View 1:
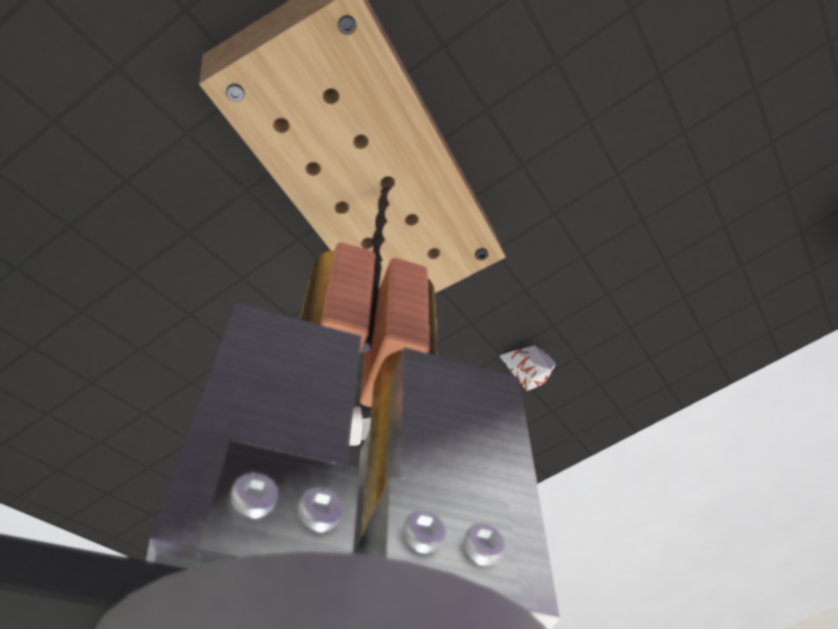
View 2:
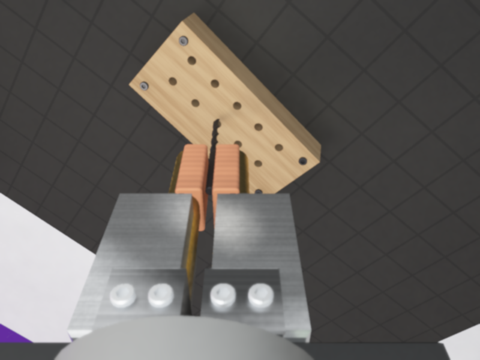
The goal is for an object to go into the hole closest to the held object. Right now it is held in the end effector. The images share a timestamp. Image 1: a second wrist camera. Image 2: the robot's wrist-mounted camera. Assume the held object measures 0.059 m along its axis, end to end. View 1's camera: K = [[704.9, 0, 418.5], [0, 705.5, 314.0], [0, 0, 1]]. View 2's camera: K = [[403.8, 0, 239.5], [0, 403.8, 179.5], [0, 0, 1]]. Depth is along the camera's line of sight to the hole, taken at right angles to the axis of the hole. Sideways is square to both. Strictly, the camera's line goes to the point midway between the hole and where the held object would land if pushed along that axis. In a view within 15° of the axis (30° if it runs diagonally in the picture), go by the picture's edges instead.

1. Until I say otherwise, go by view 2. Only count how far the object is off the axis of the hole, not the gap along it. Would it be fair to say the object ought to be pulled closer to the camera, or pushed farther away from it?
pushed

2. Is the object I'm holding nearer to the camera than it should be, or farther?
It's nearer than it should be.

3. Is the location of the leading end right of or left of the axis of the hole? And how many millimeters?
0.9 mm left

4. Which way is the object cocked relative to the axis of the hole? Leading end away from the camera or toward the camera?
away

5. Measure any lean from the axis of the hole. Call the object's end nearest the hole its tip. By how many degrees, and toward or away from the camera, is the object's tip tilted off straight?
8 degrees, away from the camera.

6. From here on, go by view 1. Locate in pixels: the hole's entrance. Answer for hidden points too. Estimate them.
(387, 182)

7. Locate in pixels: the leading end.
(385, 189)

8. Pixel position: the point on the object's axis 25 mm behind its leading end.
(377, 245)

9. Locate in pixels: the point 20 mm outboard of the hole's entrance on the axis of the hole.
(399, 227)

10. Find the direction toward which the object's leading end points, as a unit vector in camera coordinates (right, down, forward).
[0.04, -0.65, 0.76]

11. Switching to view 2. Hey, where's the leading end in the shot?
(216, 120)

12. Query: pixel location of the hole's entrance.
(217, 124)

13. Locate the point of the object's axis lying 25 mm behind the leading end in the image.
(214, 145)

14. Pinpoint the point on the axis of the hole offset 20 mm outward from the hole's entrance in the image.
(205, 144)

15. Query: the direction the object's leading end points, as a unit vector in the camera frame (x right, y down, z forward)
[-0.01, -0.52, 0.85]

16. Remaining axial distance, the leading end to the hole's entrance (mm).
0.4 mm

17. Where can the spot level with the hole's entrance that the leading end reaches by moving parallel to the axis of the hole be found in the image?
(216, 120)

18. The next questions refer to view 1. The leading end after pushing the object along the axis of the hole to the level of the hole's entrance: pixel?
(385, 189)

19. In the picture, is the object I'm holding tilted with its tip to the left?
No
